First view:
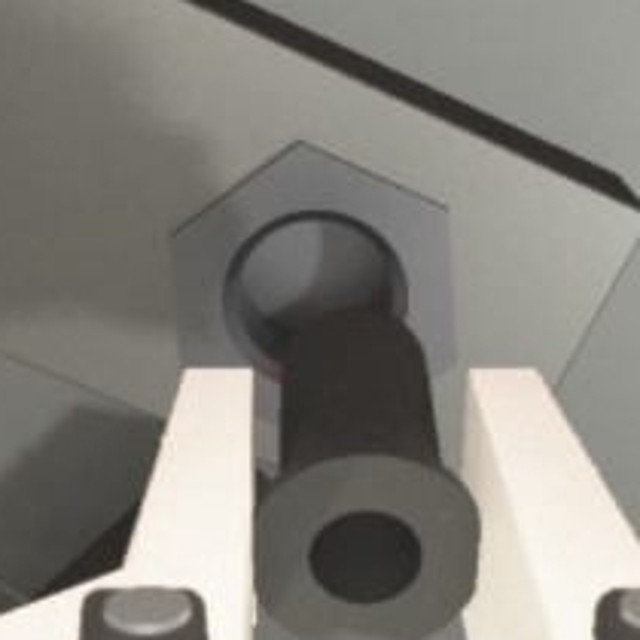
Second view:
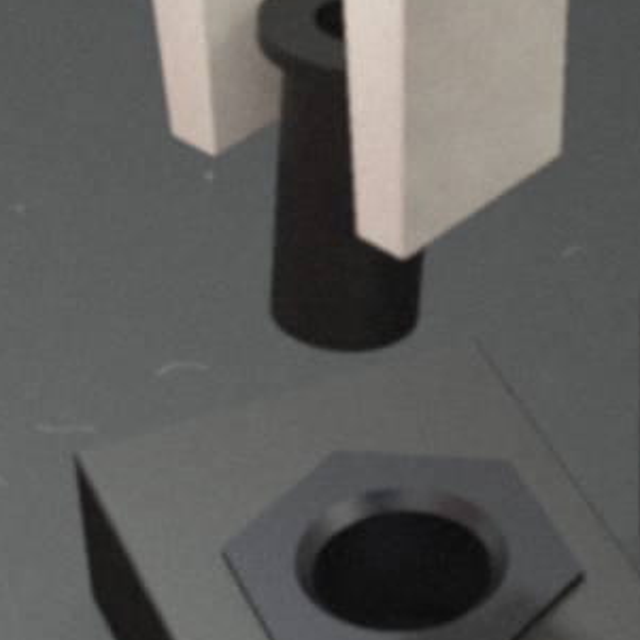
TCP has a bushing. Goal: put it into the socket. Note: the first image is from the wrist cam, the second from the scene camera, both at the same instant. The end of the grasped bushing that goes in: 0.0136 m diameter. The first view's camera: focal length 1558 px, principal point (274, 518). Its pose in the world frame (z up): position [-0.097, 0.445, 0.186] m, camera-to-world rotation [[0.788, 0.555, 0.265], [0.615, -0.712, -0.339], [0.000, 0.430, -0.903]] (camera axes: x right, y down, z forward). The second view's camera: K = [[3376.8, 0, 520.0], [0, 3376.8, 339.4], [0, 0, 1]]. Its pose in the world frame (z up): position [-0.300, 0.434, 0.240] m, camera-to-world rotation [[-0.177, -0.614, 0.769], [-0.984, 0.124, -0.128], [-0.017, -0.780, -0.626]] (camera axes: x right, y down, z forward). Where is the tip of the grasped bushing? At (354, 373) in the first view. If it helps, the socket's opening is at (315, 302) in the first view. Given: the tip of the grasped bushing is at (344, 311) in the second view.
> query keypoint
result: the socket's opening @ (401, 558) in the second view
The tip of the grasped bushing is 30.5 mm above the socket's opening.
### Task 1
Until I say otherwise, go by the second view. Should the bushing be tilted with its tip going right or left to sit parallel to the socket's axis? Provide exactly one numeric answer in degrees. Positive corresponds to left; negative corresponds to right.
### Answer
-6
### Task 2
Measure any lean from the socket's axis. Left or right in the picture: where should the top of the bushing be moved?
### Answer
Left
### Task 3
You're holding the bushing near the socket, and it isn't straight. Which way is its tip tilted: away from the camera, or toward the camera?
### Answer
toward
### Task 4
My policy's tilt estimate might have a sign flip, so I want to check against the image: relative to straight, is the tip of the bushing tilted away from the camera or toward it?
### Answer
The tip is tilted toward the camera.
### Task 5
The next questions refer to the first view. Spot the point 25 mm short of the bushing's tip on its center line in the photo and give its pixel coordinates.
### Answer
(363, 523)
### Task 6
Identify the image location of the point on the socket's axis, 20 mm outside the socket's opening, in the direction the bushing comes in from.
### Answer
(320, 363)
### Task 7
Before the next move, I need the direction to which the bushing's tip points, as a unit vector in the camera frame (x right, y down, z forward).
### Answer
[0.01, -0.55, 0.84]
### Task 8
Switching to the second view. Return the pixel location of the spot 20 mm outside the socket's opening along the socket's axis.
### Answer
(393, 398)
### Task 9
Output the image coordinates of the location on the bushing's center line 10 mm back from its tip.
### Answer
(350, 216)
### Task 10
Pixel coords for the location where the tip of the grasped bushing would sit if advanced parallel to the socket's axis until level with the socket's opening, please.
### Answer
(360, 560)
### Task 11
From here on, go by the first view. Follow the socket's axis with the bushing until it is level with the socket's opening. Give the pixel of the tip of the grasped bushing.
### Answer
(341, 277)
